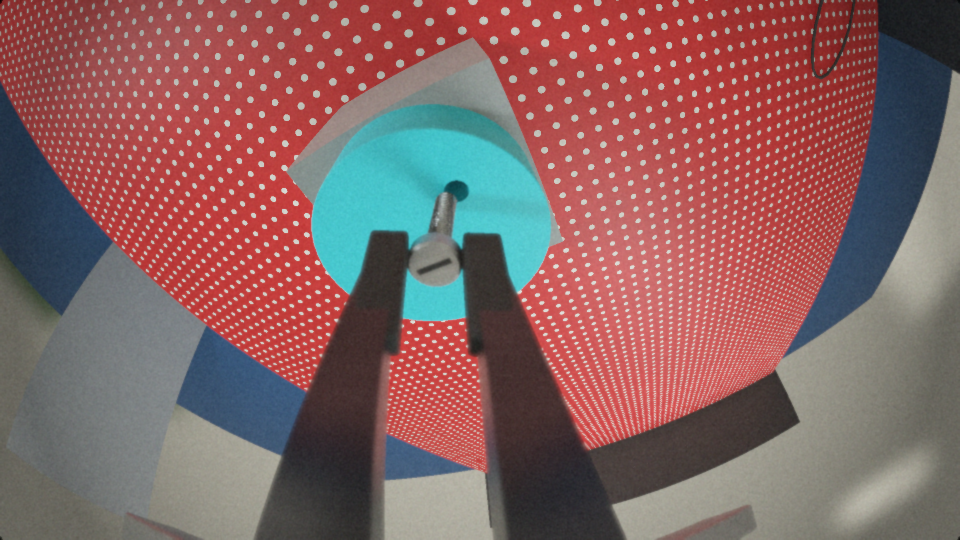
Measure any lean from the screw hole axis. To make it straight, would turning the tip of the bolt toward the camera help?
Yes
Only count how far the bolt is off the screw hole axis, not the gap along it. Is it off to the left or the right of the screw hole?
left
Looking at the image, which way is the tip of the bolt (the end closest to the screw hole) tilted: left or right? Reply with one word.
right
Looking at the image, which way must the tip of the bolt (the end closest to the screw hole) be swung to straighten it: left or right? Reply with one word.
left
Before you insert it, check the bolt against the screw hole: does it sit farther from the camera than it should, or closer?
Farther
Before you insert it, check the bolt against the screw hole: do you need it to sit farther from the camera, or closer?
Closer
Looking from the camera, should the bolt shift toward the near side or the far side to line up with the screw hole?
Near side
